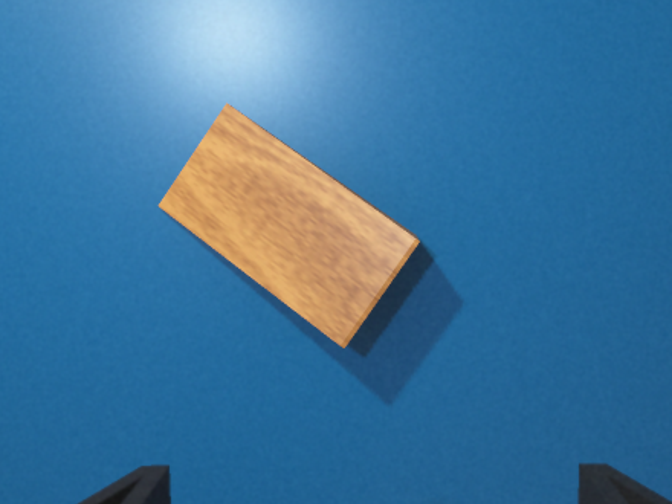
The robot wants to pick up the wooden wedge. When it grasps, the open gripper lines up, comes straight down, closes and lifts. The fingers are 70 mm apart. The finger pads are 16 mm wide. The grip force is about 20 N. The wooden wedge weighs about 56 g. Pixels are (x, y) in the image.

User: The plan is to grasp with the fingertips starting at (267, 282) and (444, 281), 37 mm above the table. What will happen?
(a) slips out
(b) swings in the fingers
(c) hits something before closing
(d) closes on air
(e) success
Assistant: d
